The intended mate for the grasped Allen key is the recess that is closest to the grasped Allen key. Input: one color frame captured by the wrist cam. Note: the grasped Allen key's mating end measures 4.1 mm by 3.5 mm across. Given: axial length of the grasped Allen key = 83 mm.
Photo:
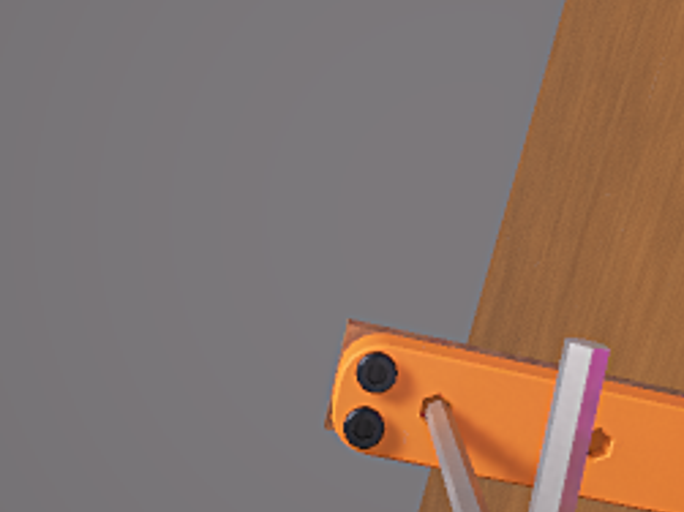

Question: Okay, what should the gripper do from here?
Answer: It's lined up and straight, so slide it straight in.
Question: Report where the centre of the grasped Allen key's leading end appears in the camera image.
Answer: [437, 411]
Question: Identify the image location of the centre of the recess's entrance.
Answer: [436, 411]
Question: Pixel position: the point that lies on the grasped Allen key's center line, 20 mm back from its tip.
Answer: [450, 449]
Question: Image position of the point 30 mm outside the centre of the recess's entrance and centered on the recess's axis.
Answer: [453, 464]
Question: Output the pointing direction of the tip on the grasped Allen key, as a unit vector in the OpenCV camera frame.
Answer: [-0.12, -0.10, 0.99]
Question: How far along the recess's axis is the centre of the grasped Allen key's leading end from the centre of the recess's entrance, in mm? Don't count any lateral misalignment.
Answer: Unclear when looking along the axis: about 0 to 7 mm. A side view would settle it.
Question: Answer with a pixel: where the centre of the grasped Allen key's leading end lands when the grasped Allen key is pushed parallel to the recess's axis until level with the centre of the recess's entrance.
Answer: [437, 411]
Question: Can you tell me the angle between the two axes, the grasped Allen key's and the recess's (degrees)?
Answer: 2
